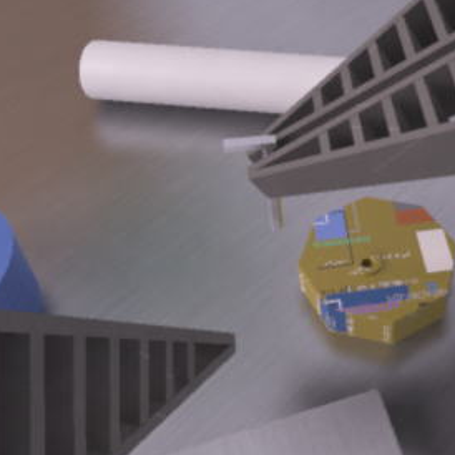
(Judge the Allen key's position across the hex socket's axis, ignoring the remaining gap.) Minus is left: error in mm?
-24.5 mm

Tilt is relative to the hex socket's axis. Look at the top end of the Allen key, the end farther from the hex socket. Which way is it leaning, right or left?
Right

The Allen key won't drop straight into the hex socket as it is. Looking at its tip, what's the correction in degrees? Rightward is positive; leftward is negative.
+2°

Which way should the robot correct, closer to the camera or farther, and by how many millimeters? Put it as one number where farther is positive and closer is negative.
+3.5 mm

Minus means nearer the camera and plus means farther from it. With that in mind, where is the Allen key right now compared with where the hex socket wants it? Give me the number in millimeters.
-3.5 mm

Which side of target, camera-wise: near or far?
Near.
